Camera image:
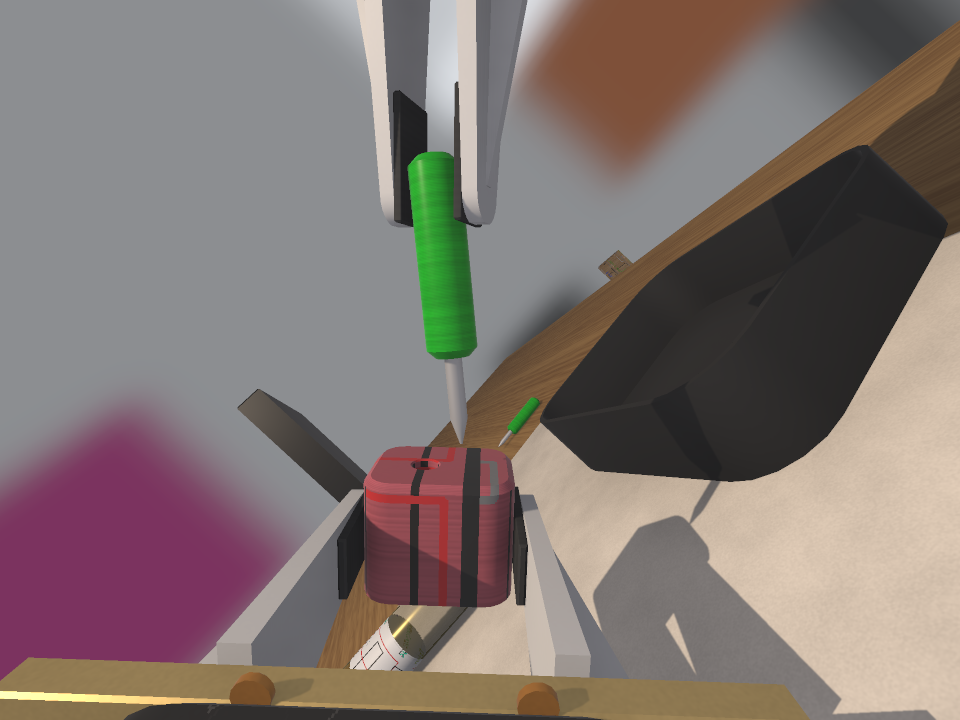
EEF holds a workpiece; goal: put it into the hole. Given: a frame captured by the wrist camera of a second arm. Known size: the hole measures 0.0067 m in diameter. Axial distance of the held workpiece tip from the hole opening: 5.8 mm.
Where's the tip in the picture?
(461, 443)
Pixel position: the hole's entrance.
(425, 464)
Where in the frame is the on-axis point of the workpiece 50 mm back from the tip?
(441, 238)
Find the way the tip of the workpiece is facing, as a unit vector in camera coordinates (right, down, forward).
[0.09, 0.99, 0.11]
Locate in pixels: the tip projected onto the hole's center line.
(425, 441)
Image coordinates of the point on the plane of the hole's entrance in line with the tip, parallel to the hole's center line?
(460, 466)
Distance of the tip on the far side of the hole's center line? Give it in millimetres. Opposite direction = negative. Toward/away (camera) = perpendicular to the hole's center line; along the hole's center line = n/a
-1.3
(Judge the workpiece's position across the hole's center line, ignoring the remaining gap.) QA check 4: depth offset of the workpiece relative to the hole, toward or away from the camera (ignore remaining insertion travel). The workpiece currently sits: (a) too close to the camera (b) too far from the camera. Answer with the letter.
a
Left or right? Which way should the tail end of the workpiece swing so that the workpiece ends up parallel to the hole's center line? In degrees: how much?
right, 7 deg
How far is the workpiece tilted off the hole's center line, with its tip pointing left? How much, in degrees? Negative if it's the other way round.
-7
